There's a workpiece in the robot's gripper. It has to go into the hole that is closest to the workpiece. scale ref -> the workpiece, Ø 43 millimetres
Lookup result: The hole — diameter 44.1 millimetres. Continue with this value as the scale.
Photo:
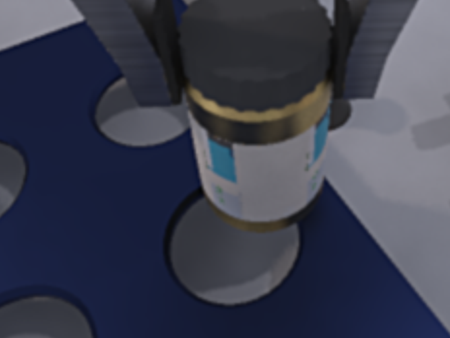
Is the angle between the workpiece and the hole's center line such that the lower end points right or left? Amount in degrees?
0 degrees
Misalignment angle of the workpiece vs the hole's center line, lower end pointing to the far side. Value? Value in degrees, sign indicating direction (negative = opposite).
0
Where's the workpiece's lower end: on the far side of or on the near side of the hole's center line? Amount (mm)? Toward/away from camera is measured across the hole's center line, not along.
18.0 mm to the far side
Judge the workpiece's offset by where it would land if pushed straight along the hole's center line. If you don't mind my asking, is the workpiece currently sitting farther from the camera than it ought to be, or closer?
farther
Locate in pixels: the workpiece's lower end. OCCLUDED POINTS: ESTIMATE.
[264, 180]
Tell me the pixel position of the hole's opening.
[234, 235]
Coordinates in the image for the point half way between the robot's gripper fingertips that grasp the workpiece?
[258, 83]
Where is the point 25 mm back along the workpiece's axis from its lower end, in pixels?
[261, 139]
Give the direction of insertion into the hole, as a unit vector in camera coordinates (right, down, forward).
[-0.04, 0.69, 0.72]
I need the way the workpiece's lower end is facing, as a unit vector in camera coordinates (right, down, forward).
[-0.05, 0.70, 0.71]
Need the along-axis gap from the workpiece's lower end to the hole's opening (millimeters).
3.4
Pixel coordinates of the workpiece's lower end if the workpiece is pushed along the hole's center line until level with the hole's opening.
[264, 185]
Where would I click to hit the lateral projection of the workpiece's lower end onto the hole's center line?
[233, 231]
